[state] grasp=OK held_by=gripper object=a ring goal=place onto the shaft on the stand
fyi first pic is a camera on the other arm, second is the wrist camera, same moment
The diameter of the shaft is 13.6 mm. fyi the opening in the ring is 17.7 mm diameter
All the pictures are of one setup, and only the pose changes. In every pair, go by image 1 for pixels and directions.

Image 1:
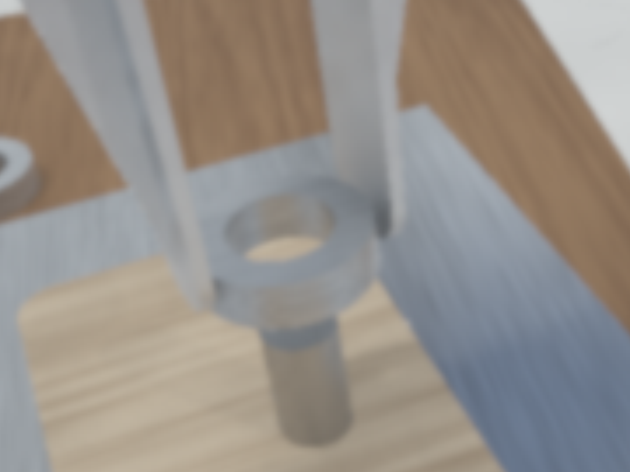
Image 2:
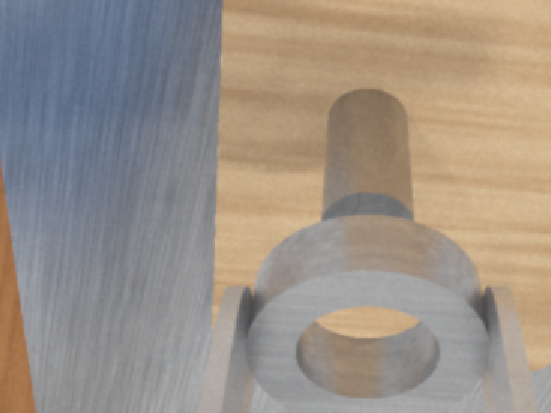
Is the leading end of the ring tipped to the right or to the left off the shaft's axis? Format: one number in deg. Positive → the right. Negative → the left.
0
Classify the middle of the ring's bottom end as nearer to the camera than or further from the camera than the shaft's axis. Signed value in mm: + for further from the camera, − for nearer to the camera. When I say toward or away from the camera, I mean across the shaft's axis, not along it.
0.0
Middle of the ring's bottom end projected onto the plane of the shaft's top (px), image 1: [298, 323]

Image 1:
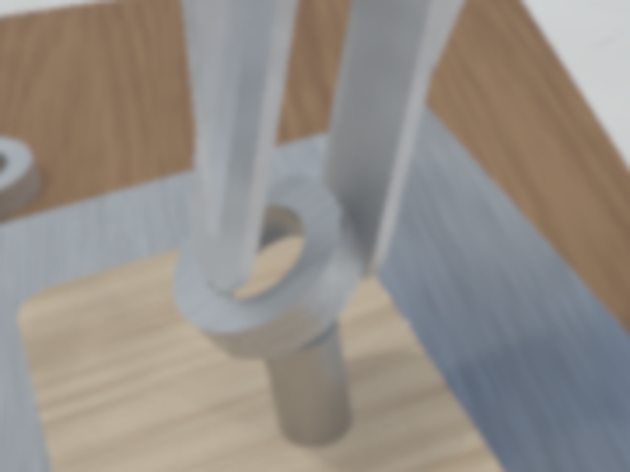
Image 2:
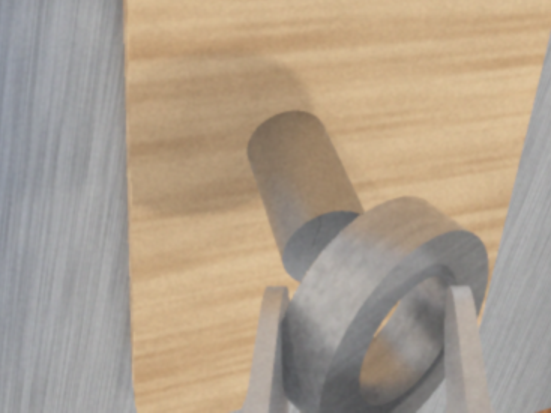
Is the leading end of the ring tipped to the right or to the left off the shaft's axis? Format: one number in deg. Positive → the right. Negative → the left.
22
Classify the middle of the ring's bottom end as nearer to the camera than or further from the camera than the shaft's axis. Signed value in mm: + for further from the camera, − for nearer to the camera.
-1.3
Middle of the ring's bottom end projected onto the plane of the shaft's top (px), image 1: [291, 330]
